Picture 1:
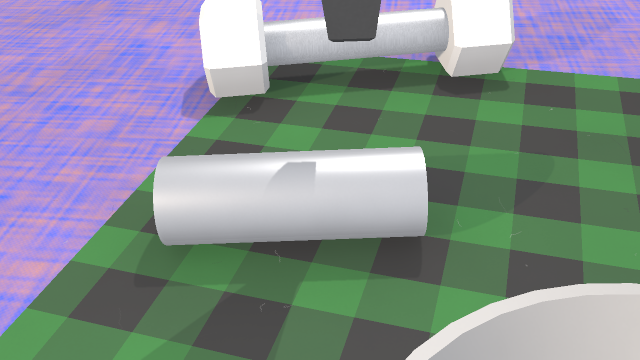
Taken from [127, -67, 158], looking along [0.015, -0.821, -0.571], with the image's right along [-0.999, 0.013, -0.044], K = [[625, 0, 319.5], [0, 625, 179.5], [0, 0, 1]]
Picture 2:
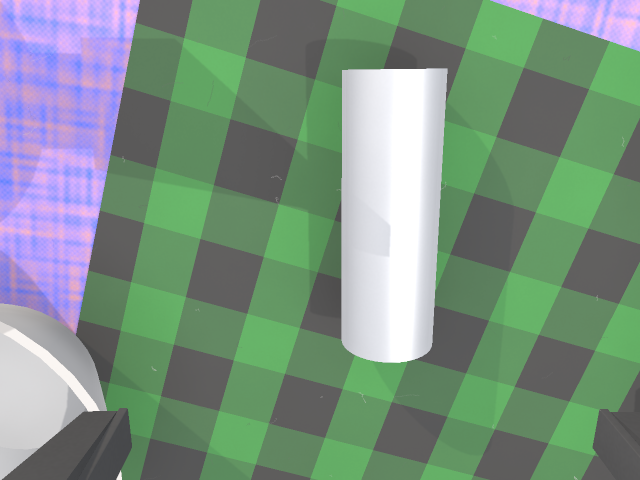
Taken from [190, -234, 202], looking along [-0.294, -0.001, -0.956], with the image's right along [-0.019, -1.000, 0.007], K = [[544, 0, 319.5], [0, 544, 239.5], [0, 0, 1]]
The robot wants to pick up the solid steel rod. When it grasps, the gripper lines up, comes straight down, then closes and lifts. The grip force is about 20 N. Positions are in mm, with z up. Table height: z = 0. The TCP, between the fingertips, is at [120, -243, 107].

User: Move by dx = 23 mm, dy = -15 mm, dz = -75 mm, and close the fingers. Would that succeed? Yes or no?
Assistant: No

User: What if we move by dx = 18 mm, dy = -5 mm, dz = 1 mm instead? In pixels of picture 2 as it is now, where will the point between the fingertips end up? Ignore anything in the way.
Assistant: [389, 353]

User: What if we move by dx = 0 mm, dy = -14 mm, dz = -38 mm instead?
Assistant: [402, 338]

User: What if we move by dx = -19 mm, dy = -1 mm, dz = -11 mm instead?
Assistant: [363, 467]

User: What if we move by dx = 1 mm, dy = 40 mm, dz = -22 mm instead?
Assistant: [192, 370]
